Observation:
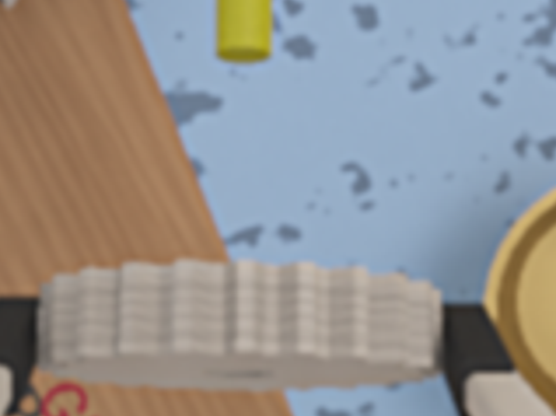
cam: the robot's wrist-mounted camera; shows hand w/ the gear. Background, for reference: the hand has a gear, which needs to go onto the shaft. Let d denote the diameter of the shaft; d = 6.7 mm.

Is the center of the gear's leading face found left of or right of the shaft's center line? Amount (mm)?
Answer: 0 mm
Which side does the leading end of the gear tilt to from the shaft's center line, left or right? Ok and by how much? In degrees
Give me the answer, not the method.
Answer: 0°
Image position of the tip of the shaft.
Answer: (243,55)
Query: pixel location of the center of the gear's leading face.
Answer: (240,293)
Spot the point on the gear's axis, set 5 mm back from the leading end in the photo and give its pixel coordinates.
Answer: (239,338)
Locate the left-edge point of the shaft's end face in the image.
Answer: (214,55)
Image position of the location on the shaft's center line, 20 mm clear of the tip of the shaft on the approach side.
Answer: (240,225)
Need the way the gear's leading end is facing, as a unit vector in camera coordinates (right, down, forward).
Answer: [0.01, -0.96, 0.27]
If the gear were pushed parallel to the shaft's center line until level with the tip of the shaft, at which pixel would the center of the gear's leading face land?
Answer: (243,57)
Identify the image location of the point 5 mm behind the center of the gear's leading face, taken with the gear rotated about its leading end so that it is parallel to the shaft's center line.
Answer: (239,338)
